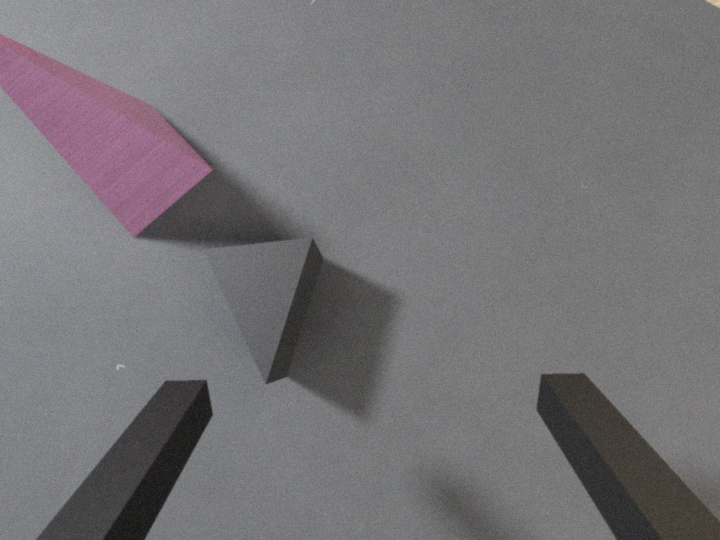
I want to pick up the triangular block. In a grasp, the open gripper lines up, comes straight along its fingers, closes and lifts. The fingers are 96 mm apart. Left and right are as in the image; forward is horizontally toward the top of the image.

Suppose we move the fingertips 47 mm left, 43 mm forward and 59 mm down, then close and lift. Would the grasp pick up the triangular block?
Yes.

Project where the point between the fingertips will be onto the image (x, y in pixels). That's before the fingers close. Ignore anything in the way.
[269, 283]

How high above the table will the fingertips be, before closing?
22 mm

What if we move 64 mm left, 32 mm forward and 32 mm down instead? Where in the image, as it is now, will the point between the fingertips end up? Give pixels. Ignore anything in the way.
[207, 299]

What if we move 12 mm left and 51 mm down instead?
[343, 380]
